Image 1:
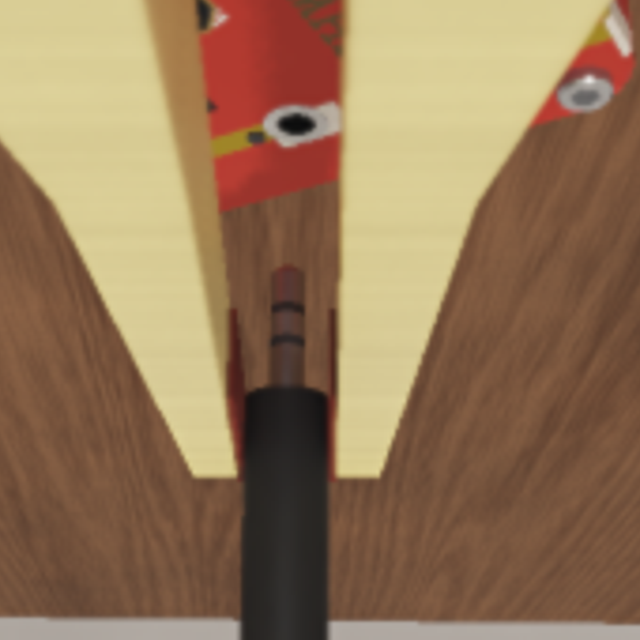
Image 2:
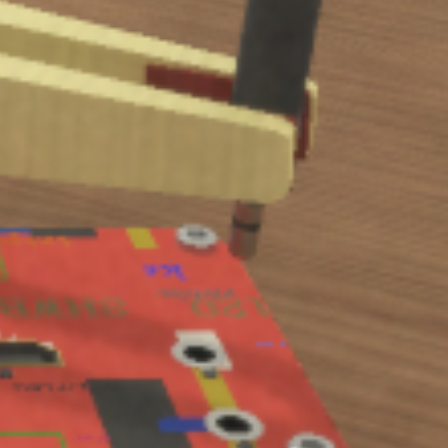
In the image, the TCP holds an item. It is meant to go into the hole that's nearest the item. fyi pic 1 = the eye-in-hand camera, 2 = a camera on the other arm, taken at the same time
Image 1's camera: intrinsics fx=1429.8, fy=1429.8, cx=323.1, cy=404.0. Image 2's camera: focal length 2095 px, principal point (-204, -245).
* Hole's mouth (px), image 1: (296, 124)
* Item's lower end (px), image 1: (287, 270)
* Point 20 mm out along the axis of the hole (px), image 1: (294, 296)
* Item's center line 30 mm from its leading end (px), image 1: (285, 556)
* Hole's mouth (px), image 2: (199, 354)
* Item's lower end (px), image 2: (240, 255)
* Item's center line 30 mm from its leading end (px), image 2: (279, 29)
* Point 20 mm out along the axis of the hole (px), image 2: (213, 208)
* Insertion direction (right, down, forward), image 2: [-0.04, 0.97, 0.25]
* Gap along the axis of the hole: 15.1 mm
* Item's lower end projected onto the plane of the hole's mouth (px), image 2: (229, 365)
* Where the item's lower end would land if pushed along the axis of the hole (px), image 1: (289, 144)
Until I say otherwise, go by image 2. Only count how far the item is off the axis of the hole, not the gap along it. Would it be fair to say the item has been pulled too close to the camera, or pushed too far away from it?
pulled
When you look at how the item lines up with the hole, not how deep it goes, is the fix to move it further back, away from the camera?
Yes
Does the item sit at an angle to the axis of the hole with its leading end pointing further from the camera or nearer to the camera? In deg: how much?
Further, 0.6°
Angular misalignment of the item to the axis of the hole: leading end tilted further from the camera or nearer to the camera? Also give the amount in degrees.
Further, 0.6°
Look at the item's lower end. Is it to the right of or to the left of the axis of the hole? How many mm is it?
Right, 3.8 mm
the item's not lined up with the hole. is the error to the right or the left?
to the right
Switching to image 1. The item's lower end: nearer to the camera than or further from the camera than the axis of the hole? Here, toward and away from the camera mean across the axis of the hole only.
Further
